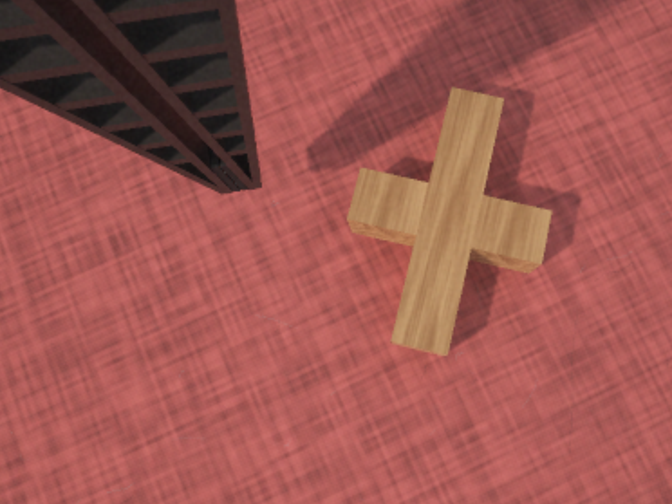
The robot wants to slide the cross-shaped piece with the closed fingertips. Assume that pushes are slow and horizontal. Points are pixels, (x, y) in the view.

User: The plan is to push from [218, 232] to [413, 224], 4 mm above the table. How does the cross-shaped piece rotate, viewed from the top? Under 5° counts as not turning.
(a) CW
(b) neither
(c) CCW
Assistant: b
